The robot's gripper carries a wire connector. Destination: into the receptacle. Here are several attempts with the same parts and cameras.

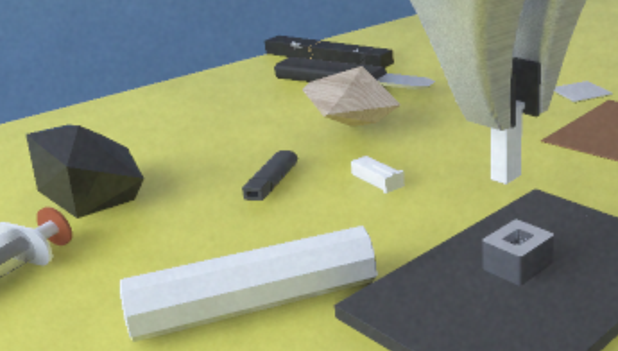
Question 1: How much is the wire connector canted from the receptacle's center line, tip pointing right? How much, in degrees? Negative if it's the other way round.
0
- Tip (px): [506, 177]
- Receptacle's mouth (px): [518, 237]
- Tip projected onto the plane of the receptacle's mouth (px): [506, 229]
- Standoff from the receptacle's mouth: 22.1 mm

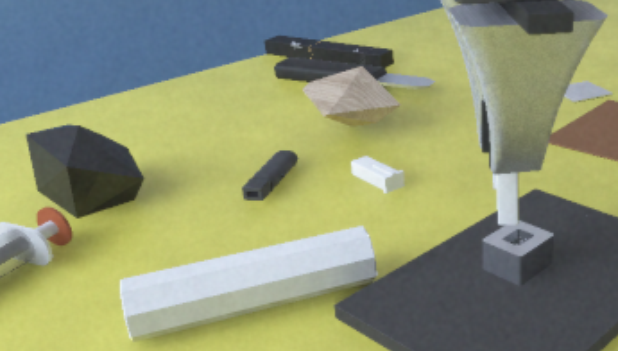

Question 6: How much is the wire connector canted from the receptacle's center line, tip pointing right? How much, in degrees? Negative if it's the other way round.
1
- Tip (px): [508, 218]
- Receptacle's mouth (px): [518, 237]
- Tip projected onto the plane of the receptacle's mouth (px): [508, 239]
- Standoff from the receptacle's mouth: 8.9 mm

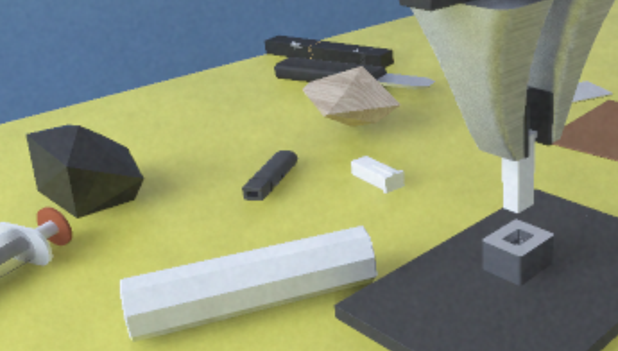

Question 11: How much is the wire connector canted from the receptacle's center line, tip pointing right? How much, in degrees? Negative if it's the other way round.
0
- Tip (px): [518, 206]
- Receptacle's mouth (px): [518, 237]
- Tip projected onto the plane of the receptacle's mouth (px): [518, 237]
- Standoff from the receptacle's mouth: 13.2 mm

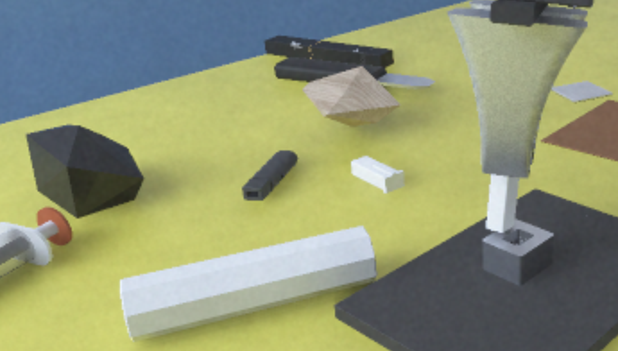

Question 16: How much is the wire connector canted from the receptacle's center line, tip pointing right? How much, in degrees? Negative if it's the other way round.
-6
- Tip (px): [500, 227]
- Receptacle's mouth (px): [518, 237]
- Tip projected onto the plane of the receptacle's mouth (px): [500, 229]
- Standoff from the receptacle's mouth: 1.0 mm

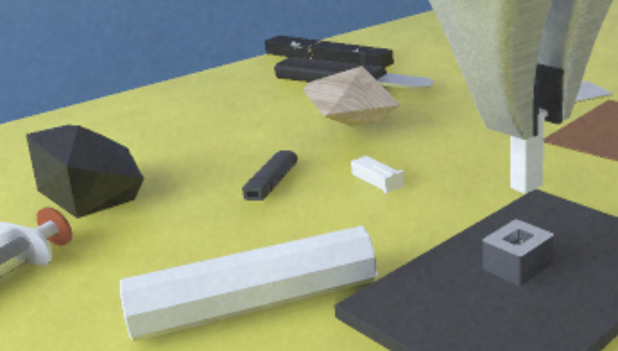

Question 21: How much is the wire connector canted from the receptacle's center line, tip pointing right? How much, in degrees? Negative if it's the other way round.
0
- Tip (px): [526, 186]
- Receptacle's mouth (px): [518, 237]
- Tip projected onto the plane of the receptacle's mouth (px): [526, 239]
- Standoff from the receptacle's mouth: 21.8 mm

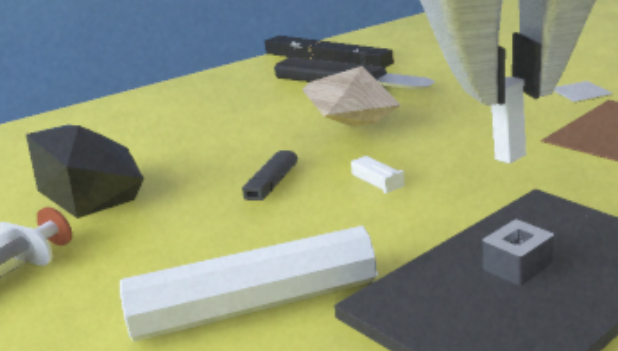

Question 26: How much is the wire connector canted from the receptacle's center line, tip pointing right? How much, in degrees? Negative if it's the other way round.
3
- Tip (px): [510, 157]
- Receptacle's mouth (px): [518, 237]
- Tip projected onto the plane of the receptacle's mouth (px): [510, 228]
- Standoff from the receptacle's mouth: 30.1 mm
